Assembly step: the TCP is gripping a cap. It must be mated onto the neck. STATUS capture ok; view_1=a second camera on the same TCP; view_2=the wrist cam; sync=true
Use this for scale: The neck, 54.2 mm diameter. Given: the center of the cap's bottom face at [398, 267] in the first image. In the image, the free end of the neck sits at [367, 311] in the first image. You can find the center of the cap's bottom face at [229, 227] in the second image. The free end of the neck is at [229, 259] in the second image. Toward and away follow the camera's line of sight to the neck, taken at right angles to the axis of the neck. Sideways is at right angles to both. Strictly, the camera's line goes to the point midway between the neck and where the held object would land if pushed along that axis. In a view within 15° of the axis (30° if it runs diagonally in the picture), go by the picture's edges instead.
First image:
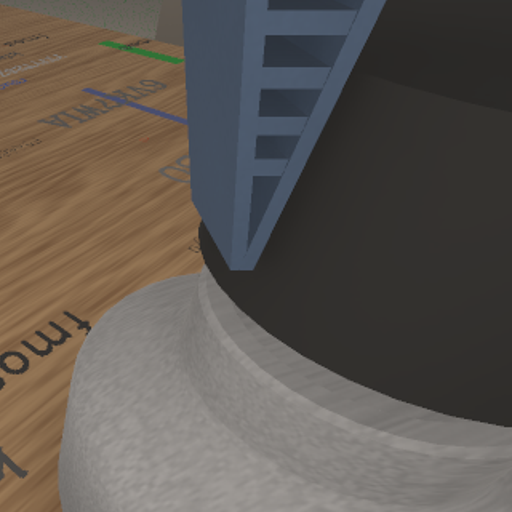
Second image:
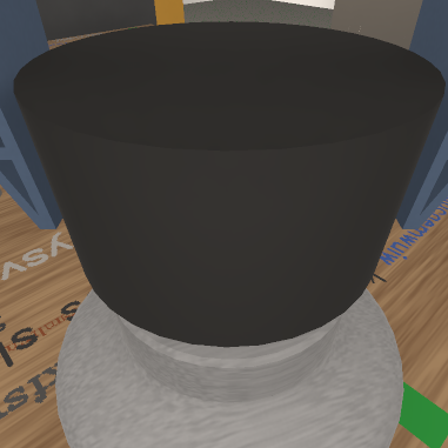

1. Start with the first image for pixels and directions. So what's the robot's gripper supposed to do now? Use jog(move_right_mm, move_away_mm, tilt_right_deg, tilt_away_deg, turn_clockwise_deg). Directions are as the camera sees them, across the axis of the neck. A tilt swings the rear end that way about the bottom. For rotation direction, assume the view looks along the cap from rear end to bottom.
jog(0.1, 0.0, 0, 0, 0)
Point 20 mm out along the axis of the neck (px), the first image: [441, 206]
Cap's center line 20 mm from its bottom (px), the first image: [486, 141]
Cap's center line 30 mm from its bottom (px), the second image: [229, 71]
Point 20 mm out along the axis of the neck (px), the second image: [229, 182]
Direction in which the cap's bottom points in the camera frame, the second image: [0.00, 0.72, 0.69]
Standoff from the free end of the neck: 0.009 m
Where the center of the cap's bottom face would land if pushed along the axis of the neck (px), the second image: [229, 259]
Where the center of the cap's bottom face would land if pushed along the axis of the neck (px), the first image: [367, 311]
